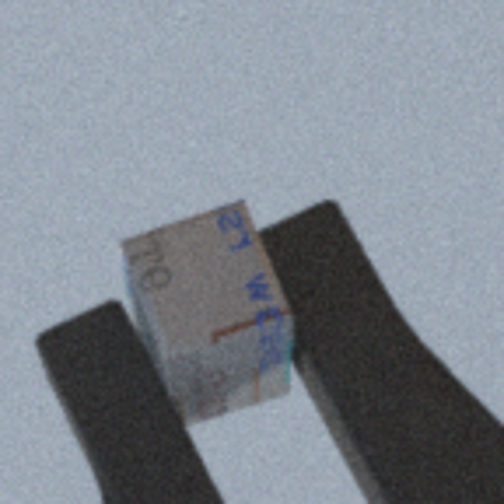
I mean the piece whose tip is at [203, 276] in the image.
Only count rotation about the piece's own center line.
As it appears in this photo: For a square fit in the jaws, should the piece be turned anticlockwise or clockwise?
Anticlockwise
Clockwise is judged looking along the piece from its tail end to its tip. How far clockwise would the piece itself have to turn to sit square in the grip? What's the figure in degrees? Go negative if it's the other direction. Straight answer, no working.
6
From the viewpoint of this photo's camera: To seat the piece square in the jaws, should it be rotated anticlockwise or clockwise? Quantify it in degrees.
Anticlockwise, 6°
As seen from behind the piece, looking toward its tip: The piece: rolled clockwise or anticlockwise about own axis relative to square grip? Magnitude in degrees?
Anticlockwise, 6°
